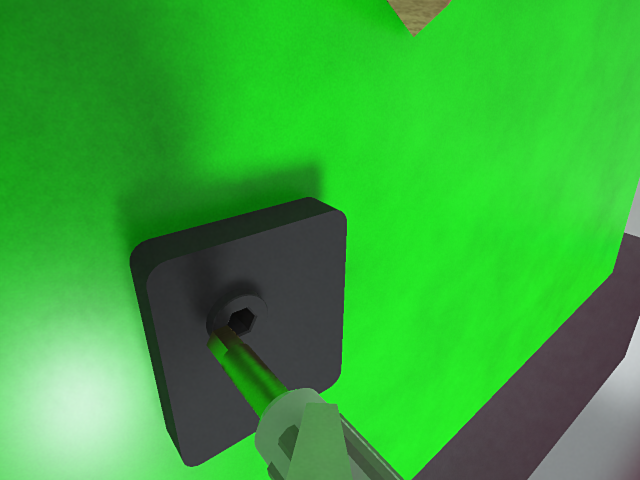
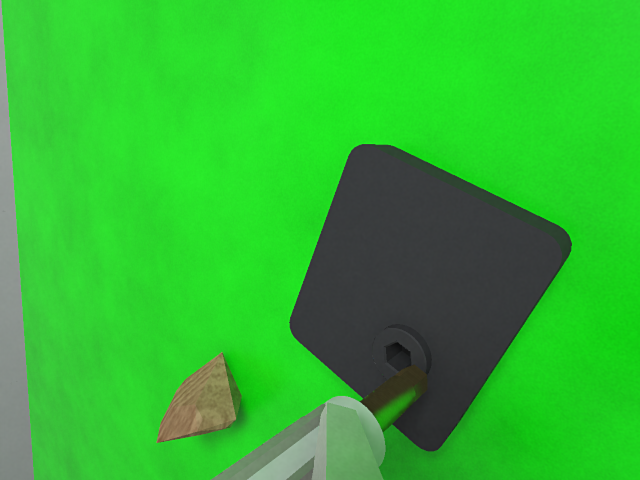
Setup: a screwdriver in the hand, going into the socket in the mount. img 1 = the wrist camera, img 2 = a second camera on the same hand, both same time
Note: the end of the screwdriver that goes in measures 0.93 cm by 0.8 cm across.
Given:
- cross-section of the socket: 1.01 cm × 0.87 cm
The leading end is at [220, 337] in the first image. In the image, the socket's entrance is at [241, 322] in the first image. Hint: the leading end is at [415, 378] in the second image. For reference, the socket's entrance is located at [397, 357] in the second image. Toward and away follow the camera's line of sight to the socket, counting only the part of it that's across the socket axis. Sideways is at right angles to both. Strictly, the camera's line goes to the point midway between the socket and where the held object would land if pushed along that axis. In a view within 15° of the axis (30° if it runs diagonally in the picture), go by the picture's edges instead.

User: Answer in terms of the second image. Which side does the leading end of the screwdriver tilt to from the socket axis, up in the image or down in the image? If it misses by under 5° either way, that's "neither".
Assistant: neither
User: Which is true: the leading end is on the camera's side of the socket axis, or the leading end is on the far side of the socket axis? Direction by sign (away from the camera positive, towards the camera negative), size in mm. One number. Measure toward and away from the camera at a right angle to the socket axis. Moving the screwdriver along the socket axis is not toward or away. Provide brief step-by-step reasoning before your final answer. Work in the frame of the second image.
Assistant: The second image: leading end at [415, 378], socket at [397, 357]
The first image: leading end at [220, 337], socket at [241, 322]
Let g be the gap along the axis, d the offset away from the second image's camera, and s the offset downward in the second image
s ≈ 8.0 mm
In the second image it looks -0.6 mm out along the axis: 0.6 g + 0.8 d - 0.04 s = -0.6
In the first image it looks -1.2 mm out along the axis: 0.69 g - 0.51 d - 0.51 s = -1.2
Solving: g = 2.5 mm, d = -2.2 mm
Final answer: -2.2
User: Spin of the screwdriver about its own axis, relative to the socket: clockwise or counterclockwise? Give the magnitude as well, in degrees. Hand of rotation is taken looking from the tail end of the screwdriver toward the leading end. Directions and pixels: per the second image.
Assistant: 1° clockwise
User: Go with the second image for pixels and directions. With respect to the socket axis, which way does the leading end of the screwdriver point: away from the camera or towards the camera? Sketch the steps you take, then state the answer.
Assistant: If it were straight, the screwdriver would be seen about 37° from end-on
It's seen about 35° from end-on
Its tail end leans 37 - 35 = 2° towards the camera, so its leading end points away from the camera
Final answer: away
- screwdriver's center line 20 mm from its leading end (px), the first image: [254, 380]
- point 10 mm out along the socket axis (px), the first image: [257, 339]
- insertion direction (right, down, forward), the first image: [-0.61, -0.36, 0.71]
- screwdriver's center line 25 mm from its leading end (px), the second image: [373, 414]
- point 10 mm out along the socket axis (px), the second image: [381, 370]
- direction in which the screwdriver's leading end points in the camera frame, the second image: [0.61, -0.11, 0.78]
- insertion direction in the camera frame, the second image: [0.62, -0.15, 0.77]
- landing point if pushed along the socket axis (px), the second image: [419, 375]
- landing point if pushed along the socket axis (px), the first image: [216, 333]
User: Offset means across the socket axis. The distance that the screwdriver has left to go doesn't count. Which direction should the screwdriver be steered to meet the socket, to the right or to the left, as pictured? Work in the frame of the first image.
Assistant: It should be steered to the right.
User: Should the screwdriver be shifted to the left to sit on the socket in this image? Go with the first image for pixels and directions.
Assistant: No
